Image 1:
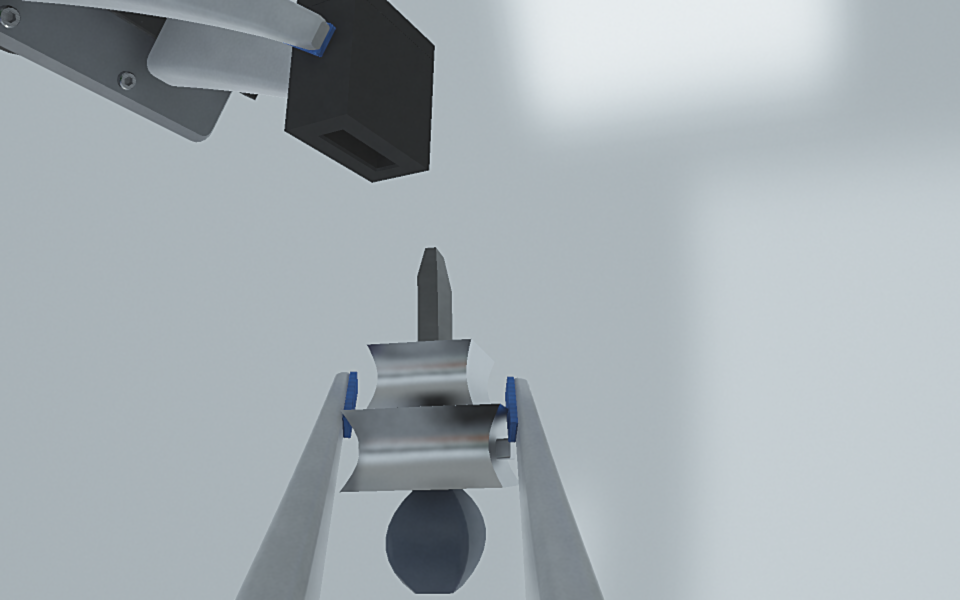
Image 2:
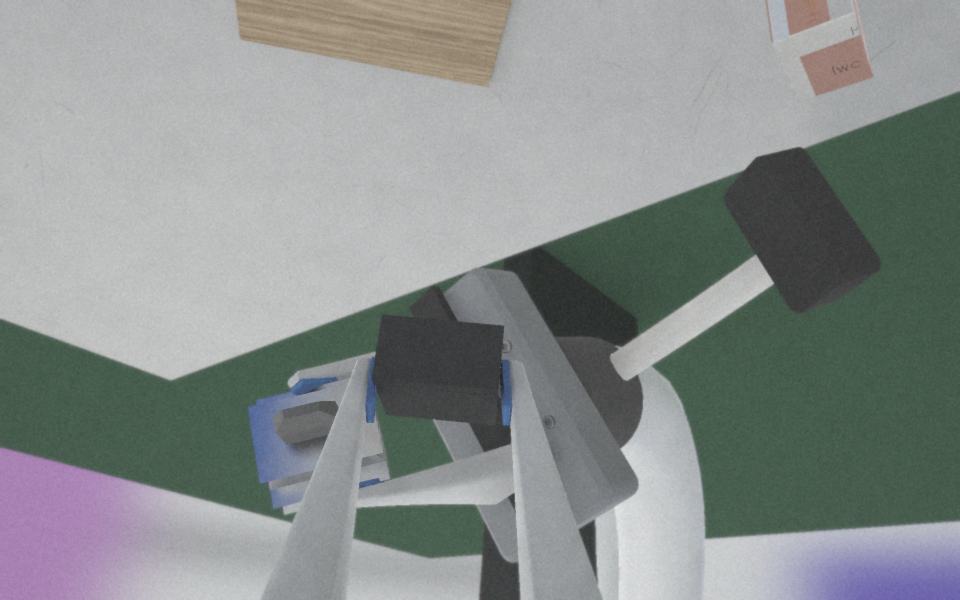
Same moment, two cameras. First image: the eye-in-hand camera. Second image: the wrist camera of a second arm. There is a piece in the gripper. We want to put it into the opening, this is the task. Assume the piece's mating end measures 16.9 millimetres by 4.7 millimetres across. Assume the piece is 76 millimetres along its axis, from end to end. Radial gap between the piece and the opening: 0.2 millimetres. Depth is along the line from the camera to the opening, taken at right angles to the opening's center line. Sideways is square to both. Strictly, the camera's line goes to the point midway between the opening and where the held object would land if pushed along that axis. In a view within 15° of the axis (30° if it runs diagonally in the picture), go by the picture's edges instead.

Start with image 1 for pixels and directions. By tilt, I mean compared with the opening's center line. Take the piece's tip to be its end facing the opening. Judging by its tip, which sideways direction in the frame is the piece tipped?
Left
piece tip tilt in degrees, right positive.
-3
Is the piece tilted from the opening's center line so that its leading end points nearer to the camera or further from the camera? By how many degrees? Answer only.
1° nearer
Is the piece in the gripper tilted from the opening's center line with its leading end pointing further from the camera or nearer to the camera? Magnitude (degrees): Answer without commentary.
1° nearer
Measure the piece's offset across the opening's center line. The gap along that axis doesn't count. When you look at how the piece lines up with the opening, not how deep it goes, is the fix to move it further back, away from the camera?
No
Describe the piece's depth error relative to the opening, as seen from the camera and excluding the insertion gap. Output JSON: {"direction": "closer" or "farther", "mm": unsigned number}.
{"direction": "farther", "mm": 34}
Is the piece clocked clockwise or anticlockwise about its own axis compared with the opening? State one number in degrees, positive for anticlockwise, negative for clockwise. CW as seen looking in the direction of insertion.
-20
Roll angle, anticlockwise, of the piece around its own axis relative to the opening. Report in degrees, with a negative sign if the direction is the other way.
-20
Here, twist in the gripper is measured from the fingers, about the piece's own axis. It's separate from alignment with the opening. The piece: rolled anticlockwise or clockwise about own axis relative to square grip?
Anticlockwise
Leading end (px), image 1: (434, 253)
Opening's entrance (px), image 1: (360, 151)
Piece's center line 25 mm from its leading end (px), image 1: (436, 356)
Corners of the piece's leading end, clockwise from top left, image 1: (425, 247), (435, 247), (444, 257), (433, 258)
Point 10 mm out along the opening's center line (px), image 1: (357, 199)
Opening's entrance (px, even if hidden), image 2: (444, 391)
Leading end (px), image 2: (300, 410)
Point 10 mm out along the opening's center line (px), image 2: (445, 402)
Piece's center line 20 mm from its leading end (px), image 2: (312, 426)
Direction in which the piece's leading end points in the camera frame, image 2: [0.06, -0.37, -0.93]
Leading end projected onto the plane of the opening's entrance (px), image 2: (293, 400)
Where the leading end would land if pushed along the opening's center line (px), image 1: (436, 216)
